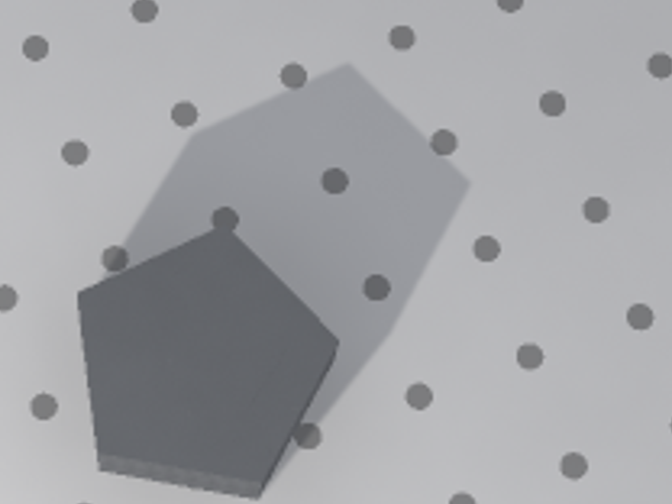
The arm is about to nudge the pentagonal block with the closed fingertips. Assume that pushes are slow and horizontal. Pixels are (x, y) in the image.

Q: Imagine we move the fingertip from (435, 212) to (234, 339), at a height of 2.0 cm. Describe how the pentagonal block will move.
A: It slides along with almost no turn.
